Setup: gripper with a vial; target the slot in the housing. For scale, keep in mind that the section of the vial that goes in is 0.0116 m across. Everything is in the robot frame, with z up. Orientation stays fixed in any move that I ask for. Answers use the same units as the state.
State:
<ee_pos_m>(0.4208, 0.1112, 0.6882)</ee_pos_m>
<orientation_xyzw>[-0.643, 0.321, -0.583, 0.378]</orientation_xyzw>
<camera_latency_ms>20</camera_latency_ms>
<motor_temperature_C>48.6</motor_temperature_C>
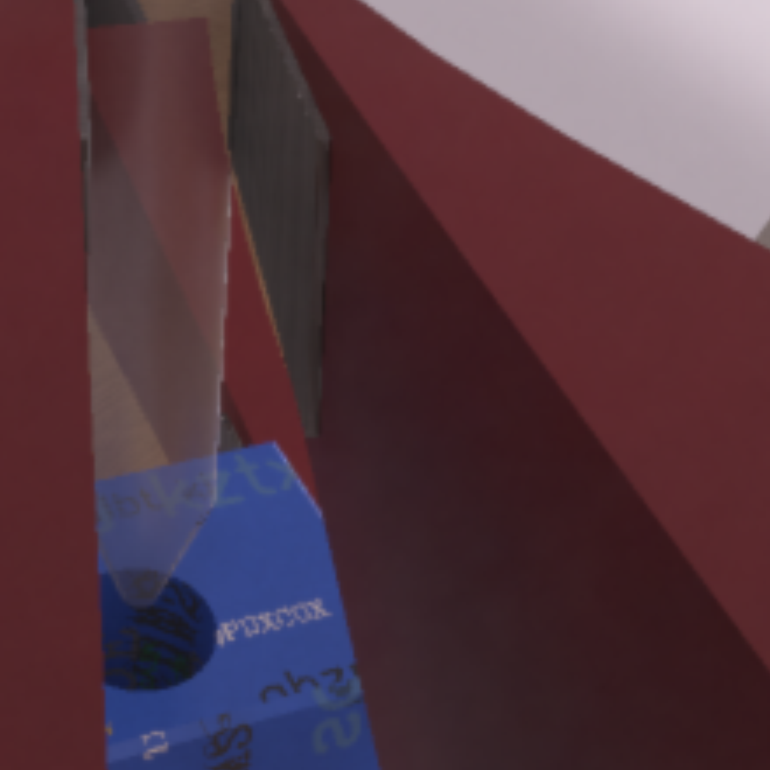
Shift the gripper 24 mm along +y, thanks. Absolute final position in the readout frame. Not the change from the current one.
(0.4208, 0.1352, 0.6882)
